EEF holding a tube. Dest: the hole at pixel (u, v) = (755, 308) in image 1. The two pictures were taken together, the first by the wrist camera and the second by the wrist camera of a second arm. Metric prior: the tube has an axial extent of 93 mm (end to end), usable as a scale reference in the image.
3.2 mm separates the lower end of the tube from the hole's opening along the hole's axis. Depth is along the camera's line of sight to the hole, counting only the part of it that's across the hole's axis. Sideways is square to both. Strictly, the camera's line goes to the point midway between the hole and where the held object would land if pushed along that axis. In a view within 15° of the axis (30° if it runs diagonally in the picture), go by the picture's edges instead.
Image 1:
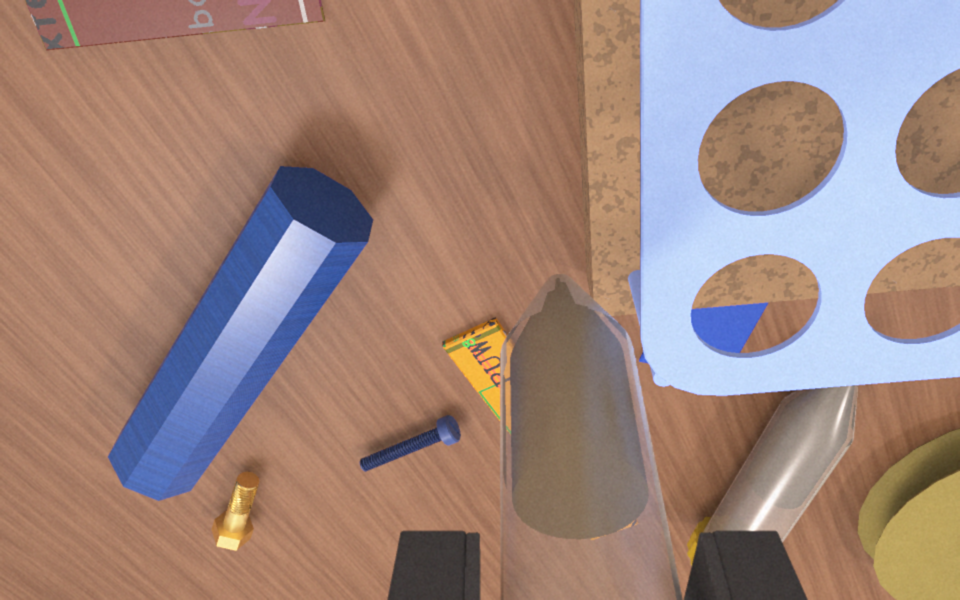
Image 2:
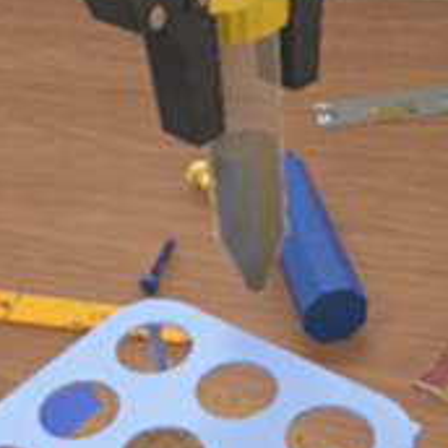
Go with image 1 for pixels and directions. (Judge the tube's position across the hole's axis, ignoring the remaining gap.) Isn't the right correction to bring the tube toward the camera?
No
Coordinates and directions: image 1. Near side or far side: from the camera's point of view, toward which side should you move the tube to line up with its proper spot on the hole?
Far side
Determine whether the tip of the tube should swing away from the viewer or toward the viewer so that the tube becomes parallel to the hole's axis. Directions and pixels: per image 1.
Away
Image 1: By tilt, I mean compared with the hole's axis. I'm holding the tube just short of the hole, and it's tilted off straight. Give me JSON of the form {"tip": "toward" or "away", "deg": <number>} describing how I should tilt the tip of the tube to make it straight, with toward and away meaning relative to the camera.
{"tip": "away", "deg": 3}
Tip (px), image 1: [559, 285]
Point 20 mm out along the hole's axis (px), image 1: [784, 372]
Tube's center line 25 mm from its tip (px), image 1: [567, 373]
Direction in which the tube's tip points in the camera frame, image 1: [0.01, -0.62, 0.78]
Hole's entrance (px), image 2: [153, 347]
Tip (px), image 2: [256, 289]
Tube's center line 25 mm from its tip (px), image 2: [250, 224]
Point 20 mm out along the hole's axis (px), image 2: [145, 298]
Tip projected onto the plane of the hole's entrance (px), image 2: [256, 296]
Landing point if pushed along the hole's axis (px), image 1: [558, 276]
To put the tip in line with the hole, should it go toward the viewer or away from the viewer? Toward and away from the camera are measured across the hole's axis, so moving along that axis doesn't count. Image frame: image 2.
Toward
